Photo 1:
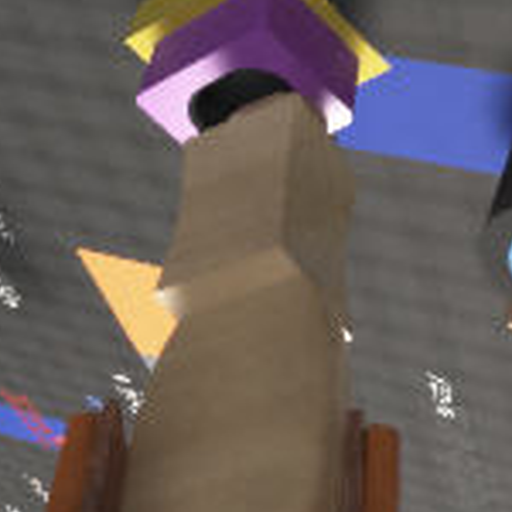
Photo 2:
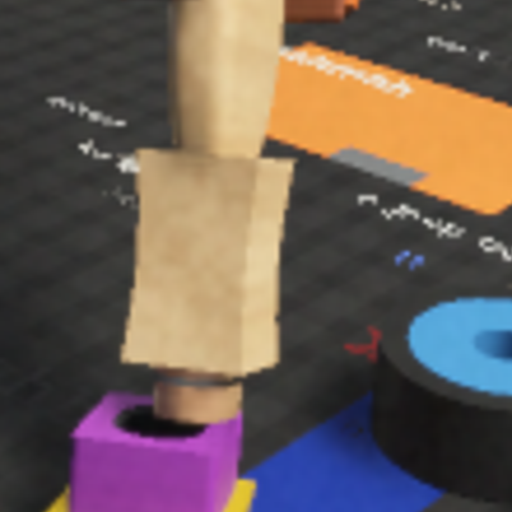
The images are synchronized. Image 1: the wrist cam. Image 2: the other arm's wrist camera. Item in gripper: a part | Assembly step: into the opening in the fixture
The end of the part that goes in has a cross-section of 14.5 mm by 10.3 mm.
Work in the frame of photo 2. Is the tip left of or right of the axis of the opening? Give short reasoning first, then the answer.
Tip at [196, 414], opening at [161, 421]
Gap along the axis ≈ 1.0 mm
Pushed straight in, it lands at [195, 421]
Its miss has a component of 34.3 px right
Scale that way ≈ 7.44 px/mm
Offset = 34.3 / 7.44 = 4.6 mm
Final answer: right

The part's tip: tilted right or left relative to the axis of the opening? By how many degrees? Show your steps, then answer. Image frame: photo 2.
Tip at [196, 414]
50 mm back along its center line: [227, 35]
If it were straight, that would be at [231, 35]
The difference has a component of 4.0 px left
At about 7.8 px/mm, that's 4.0 / 7.8 = 0.5 mm
Its rear end leans asin(0.5 / 50) = 1° that way, so its tip points right
Final answer: right, 1 deg

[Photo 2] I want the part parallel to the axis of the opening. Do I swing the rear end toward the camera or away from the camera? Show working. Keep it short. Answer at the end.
If it were straight, the part would be seen about 74° from end-on
It's seen about 81° from end-on
Its rear end leans 81 - 74 = 7° away from the camera, so its tip points toward the camera
Final answer: toward

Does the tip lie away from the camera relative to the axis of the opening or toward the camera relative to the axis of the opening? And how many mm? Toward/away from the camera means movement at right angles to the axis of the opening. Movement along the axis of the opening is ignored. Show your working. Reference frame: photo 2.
Photo 2: tip at [196, 414], opening at [161, 421]
Photo 1: tip at [276, 126], opening at [243, 109]
Let g be the gap along the axis, d the offset away from photo 2's camera, and s the offset to the right in photo 2
s ≈ 4.6 mm
In photo 2 it looks 1.4 mm out along the axis: 0.96 g + 0.28 d = 1.4
In photo 1 it looks 1.3 mm out along the axis: 0.7 g - 0.62 d + 0.36 s = 1.3
Solving: g = 1.0 mm, d = 1.7 mm
Final answer: away, 1.7 mm

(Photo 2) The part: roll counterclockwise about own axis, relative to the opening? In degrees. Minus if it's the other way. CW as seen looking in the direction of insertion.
-9
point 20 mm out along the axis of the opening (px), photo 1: [216, 219]
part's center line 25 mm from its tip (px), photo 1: [260, 257]
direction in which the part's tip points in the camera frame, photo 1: [0.08, -0.63, 0.77]
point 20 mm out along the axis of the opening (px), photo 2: [174, 275]
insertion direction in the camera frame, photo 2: [-0.09, 0.96, 0.27]
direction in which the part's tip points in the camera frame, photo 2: [-0.08, 0.99, 0.15]
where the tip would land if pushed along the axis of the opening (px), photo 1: [277, 121]
